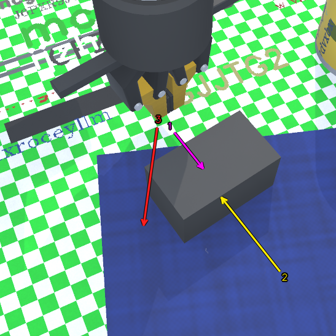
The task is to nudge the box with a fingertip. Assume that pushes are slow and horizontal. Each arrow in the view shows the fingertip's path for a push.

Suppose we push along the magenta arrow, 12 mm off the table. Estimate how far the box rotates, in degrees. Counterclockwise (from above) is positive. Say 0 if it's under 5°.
0

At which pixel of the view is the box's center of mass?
(212, 176)

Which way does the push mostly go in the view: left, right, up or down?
down

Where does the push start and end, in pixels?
From (174, 133) to (202, 168)
